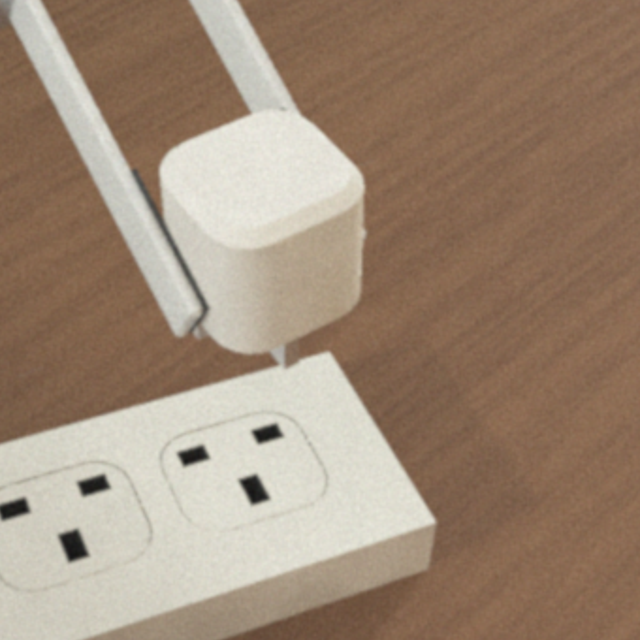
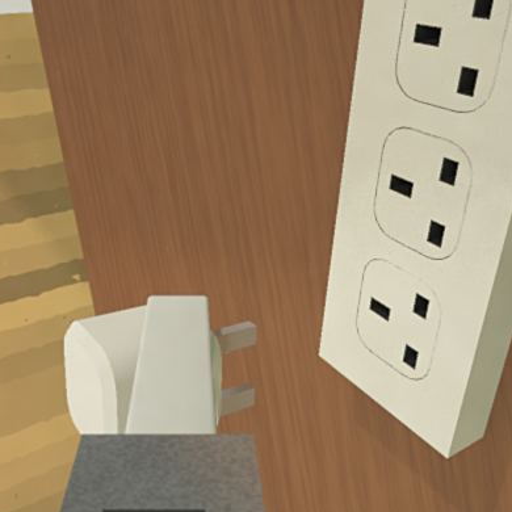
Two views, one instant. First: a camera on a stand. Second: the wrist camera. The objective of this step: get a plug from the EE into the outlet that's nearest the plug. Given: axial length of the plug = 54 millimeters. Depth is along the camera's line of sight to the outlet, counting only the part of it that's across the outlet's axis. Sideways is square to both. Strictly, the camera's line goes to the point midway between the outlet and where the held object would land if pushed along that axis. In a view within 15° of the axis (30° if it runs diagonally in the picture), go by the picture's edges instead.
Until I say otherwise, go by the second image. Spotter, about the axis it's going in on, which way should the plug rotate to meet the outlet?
Clockwise
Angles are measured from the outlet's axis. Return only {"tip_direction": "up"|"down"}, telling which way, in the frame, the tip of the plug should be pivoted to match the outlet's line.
{"tip_direction": "up"}
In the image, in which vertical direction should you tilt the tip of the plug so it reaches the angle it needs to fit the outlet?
Up
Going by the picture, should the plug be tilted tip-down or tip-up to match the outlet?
tip-up
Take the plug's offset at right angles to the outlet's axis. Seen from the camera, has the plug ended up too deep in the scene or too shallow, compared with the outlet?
Too deep
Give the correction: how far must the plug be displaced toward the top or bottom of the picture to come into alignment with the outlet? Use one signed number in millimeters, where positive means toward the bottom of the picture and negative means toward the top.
+9.8 mm
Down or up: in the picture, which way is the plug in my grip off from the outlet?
up
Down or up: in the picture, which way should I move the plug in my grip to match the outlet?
down
